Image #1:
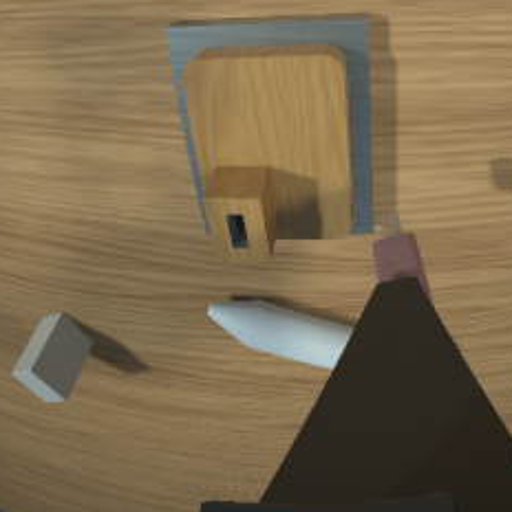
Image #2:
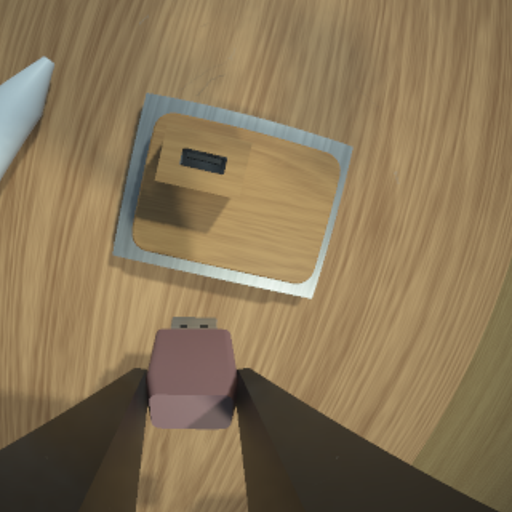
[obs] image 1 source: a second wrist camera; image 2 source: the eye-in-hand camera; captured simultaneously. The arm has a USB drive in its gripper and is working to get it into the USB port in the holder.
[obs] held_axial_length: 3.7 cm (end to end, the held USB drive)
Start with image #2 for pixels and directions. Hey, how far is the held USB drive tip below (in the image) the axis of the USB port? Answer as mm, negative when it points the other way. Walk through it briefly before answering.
Tip at (194, 324), USB port at (203, 161)
Gap along the axis ≈ 8.9 mm
Pushed straight in, it lands at (194, 312)
Its miss has a component of 152.9 px toward the bottom of the picture
Scale that way ≈ 3.51 px/mm
Offset = 152.9 / 3.51 = 43.6 mm
=> +43.6
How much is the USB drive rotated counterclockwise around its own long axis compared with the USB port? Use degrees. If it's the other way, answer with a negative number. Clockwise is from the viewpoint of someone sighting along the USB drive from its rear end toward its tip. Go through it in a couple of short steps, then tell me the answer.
Across its tip, its midline runs from (172, 323) to (216, 324)
Matched to the USB port, that would run from (172, 319) to (215, 328)
So it's rolled about 13° counterclockwise
=> +13
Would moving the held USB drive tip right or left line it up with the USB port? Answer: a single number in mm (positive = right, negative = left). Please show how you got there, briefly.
Tip at (194, 324), USB port at (203, 161)
Gap along the axis ≈ 8.9 mm
Pushed straight in, it lands at (194, 312)
Its miss has a component of 8.9 px left
Scale that way ≈ 3.57 px/mm
Offset = 8.9 / 3.57 = 2.5 mm
=> +2.5
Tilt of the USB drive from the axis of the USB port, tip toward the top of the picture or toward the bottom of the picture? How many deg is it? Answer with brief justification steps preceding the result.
Tip at (194, 324)
30 mm back along its center line: (191, 390)
If it were straight, that would be at (193, 384)
The difference has a component of 6.2 px toward the bottom of the picture
At about 4.09 px/mm, that's 6.2 / 4.09 = 1.5 mm
Its rear end leans asin(1.5 / 30) = 3° that way, so its tip points toward the top of the picture
=> 3° up
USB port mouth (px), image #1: (237, 231)
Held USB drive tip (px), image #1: (393, 229)
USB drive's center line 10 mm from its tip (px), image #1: (398, 255)
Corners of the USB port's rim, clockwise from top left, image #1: (225, 214), (242, 214), (249, 248), (232, 247)
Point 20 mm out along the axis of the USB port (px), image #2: (205, 158)
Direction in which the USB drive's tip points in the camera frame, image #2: [0.02, -0.28, 0.96]
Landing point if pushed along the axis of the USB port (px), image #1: (391, 209)
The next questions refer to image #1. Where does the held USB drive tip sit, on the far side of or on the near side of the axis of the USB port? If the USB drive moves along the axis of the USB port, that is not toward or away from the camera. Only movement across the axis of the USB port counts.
Near side
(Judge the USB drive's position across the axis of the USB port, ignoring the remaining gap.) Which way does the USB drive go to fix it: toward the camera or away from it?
Away from the camera, 14.0 mm.
